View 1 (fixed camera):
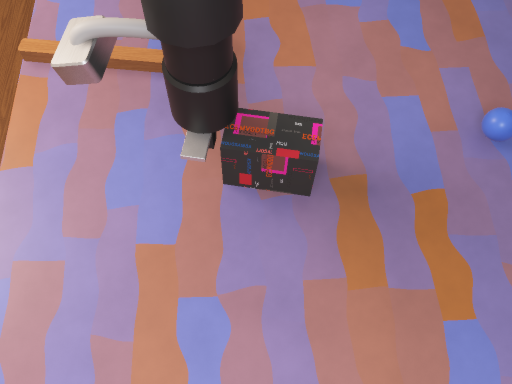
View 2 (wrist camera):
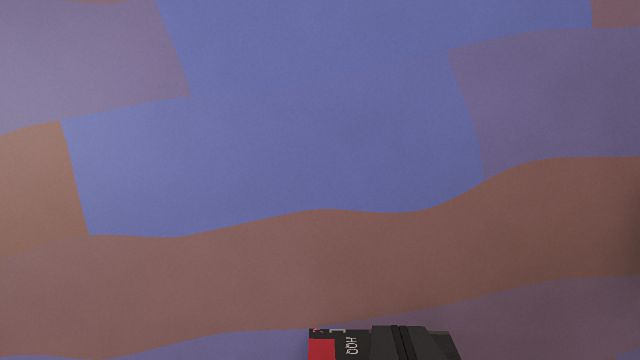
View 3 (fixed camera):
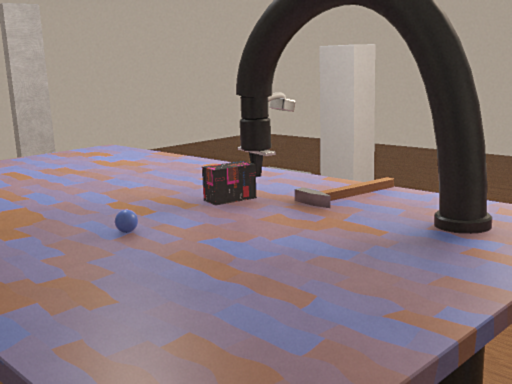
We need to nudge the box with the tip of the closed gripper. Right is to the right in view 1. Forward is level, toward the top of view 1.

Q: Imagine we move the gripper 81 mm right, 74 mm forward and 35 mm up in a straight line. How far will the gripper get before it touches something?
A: About 18 mm
